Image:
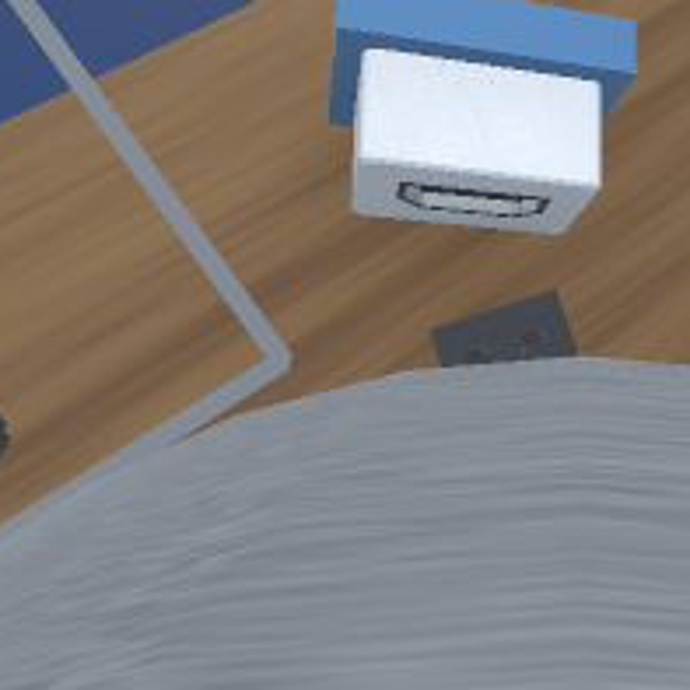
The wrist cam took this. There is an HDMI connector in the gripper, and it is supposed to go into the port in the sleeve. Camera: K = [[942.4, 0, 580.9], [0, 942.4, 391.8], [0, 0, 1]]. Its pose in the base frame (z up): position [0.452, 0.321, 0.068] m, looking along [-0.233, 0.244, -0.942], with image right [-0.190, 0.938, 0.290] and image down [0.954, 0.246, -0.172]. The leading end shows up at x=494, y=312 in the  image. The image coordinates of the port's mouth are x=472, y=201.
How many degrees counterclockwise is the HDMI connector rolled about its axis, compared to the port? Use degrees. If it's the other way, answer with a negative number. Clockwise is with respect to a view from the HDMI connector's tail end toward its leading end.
17

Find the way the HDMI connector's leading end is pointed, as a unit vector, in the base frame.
[-0.86, -0.51, -0.01]

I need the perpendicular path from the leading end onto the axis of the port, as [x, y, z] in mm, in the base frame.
[0.5, -2.6, 0.1]

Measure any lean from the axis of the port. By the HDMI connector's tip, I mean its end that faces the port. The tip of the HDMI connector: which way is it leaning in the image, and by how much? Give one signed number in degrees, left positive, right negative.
19°

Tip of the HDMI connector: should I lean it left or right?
Right.

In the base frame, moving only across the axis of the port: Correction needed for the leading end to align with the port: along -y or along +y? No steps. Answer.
-y

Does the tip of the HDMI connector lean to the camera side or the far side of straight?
It leans to the camera side, by 3°.

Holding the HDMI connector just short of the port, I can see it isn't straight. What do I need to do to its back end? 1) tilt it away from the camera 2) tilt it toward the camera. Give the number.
2

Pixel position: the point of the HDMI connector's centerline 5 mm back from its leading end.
x=508, y=355

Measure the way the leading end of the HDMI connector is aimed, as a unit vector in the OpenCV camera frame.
[-0.32, -0.94, 0.08]

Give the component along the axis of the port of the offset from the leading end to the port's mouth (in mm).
12.2 mm

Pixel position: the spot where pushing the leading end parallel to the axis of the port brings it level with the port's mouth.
x=495, y=204

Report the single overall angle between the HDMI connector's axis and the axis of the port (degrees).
19°
